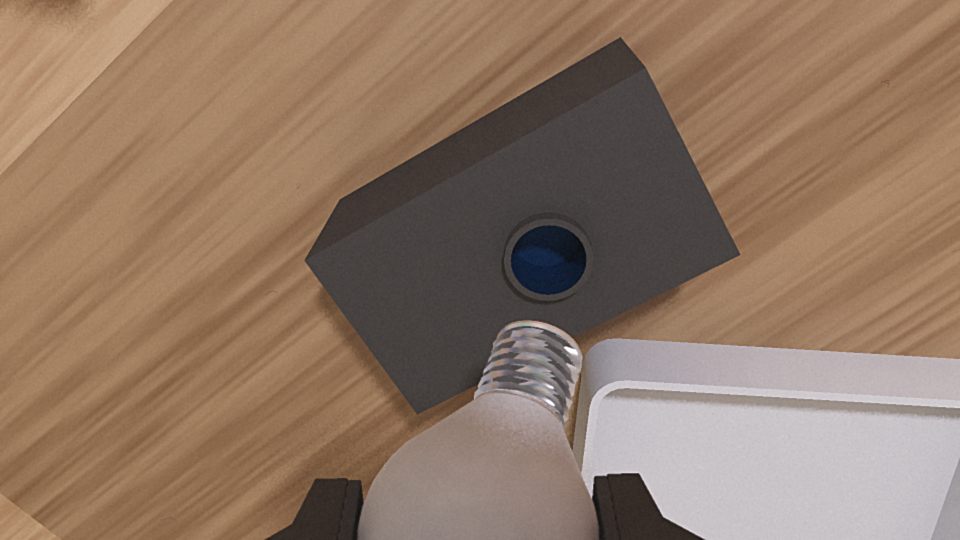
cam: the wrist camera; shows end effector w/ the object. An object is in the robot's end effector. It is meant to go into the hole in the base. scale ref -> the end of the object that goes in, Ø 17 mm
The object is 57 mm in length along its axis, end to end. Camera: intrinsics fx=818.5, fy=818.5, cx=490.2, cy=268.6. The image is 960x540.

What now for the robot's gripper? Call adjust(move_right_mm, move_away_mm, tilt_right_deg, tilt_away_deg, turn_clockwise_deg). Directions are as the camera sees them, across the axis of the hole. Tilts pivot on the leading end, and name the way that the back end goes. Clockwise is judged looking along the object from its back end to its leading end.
adjust(3.4, 1.6, 17, -21, 0)
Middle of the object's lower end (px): (539, 348)
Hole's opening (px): (548, 260)
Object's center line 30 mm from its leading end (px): (494, 490)
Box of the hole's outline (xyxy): [511, 225, 586, 294]
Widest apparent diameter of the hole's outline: 76 px
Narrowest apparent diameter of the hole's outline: 69 px
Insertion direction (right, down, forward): [0.02, -0.41, 0.91]
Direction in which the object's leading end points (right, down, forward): [0.28, -0.70, 0.66]

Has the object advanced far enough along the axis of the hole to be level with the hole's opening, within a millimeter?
No
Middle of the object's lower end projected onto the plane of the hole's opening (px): (533, 255)
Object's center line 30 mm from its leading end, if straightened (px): (546, 446)
